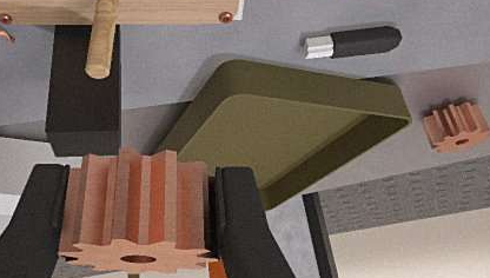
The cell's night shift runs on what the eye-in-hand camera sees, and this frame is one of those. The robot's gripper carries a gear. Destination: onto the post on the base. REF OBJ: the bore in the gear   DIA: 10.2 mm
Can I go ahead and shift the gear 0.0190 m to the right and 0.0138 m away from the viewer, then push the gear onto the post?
Not yet. That move goes the wrong way. Shift the gear 0.0190 m to the left and 0.0138 m away from the viewer. Then guide it straight on.
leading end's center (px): (142,178)
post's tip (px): (97,73)
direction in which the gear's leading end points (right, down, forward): [0.02, -0.85, 0.52]
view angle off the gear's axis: 69°
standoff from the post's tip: 0.0453 m
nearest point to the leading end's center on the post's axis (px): (80,187)
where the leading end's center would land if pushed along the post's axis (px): (151,58)
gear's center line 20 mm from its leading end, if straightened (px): (137,245)
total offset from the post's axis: 0.0235 m
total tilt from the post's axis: 1°
